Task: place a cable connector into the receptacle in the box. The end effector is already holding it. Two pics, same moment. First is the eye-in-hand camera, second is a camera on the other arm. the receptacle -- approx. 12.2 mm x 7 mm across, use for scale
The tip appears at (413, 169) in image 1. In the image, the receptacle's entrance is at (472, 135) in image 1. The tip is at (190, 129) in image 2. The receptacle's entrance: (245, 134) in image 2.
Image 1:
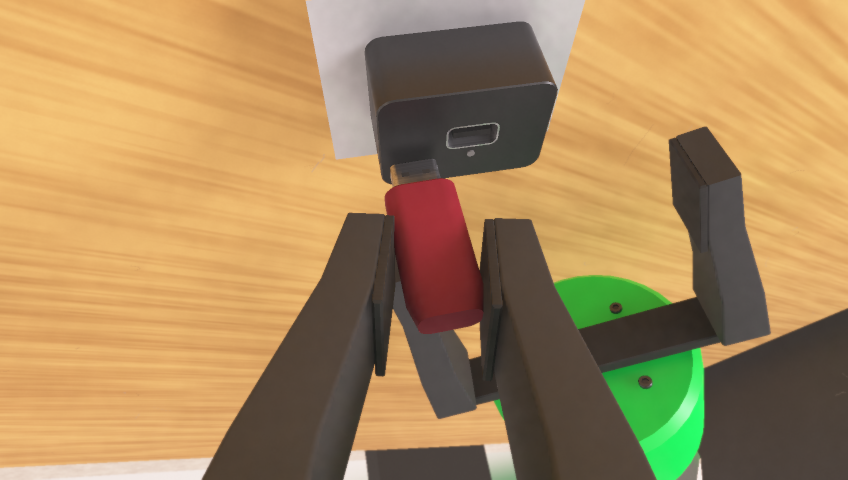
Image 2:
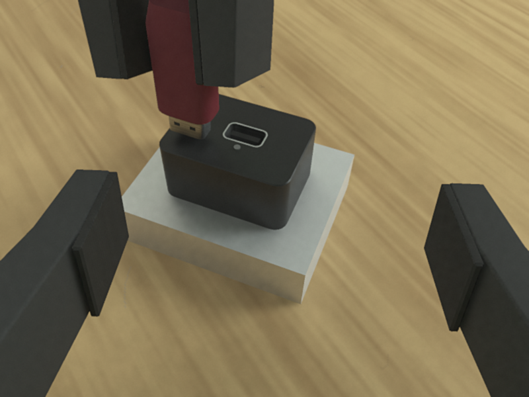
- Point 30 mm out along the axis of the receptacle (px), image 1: (503, 239)
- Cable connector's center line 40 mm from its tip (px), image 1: (448, 312)
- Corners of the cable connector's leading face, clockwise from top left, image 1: (389, 164), (436, 157), (435, 173), (390, 180)
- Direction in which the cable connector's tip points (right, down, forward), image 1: [-0.20, -0.83, 0.51]
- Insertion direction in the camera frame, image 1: [-0.18, -0.84, 0.51]
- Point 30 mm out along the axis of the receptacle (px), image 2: (244, 51)
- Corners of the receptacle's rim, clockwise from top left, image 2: (231, 122), (267, 132), (259, 147), (222, 136)
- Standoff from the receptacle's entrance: 2.4 mm
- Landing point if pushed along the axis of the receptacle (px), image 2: (191, 134)
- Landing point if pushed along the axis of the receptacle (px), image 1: (411, 161)
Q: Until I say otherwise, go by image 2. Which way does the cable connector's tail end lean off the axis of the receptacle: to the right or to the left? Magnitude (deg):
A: Right, 1°
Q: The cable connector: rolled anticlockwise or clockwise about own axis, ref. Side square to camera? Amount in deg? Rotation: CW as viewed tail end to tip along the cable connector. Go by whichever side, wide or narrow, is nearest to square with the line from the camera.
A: Clockwise, 30°
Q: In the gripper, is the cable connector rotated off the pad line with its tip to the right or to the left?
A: Left
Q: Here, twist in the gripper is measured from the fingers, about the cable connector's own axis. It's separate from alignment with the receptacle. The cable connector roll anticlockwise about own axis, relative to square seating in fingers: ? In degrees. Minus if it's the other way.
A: 0
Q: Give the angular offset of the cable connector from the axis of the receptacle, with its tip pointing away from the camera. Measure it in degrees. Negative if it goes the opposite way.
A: 0
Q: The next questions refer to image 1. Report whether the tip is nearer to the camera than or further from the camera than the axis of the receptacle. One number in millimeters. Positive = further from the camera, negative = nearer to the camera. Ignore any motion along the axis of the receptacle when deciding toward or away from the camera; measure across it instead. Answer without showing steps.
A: 3.5
